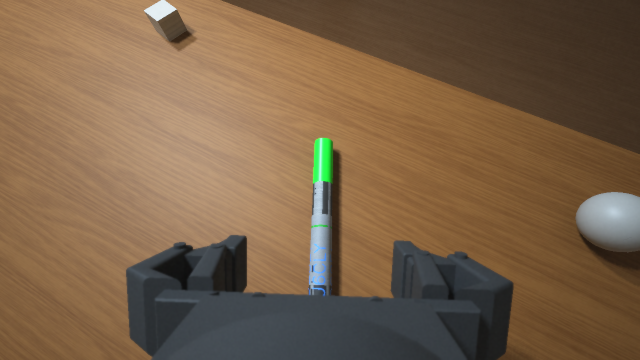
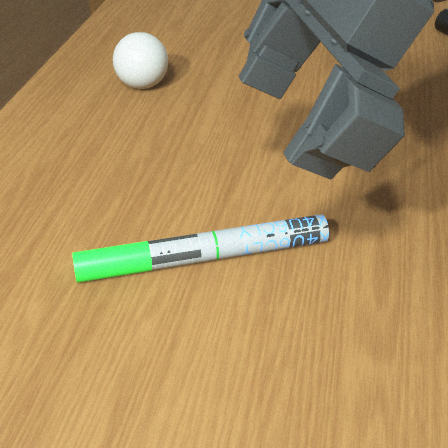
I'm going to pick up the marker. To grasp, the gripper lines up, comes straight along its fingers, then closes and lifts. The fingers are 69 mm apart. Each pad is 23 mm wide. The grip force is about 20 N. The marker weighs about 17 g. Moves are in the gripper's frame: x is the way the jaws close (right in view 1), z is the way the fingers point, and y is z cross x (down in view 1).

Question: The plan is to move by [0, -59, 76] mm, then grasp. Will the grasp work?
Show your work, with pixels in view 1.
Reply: Open fingertips: [276, 140] and [371, 143]
Their height above the table: 44 mm
Way in: clear.
Between the pads: nothing. They close 26 mm short of it.
Answer: No

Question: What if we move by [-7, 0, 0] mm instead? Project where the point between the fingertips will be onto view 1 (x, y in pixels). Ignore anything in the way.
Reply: [303, 263]

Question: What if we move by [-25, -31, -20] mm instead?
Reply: [257, 206]
